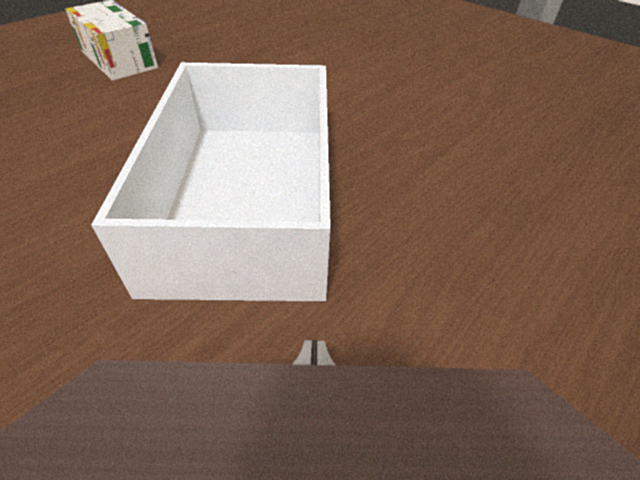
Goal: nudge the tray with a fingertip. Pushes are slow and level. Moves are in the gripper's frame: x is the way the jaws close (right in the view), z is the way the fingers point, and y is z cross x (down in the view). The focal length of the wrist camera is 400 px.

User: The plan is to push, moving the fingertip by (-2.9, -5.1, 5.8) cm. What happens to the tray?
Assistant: It slides along with almost no turn.
